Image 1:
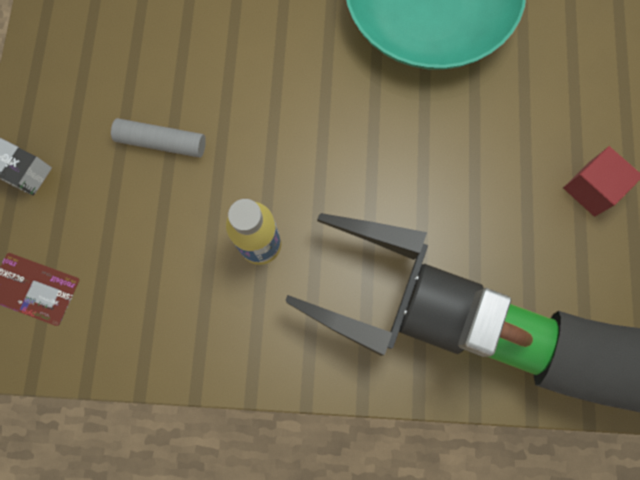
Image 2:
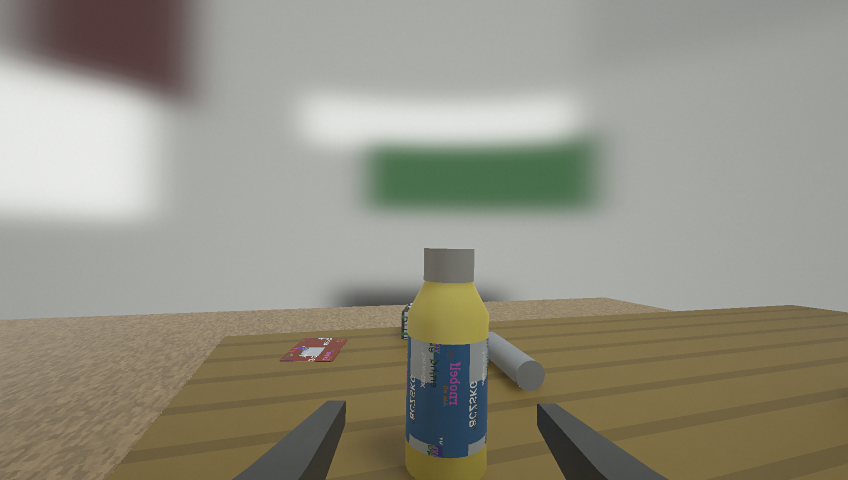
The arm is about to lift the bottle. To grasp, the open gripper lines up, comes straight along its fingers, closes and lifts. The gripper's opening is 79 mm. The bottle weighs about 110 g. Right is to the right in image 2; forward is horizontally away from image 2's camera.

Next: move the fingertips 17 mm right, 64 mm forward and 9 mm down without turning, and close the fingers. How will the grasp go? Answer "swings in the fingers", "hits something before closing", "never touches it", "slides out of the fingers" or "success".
success
